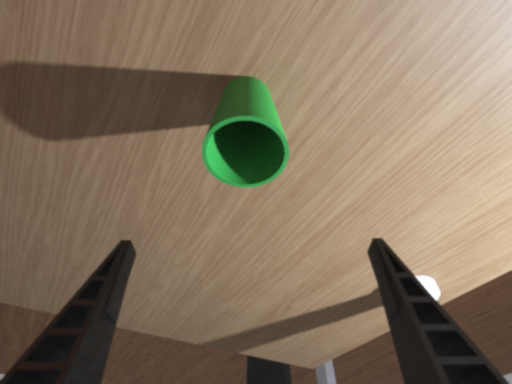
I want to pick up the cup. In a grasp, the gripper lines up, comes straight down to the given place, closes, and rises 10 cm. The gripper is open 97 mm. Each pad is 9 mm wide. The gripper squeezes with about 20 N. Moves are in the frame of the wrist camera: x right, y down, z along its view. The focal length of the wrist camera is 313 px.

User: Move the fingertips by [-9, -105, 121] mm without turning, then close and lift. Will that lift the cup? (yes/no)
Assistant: no

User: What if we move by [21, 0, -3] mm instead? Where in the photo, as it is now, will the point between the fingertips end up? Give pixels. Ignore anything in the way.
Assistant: [304, 247]

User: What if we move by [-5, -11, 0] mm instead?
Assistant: [239, 220]
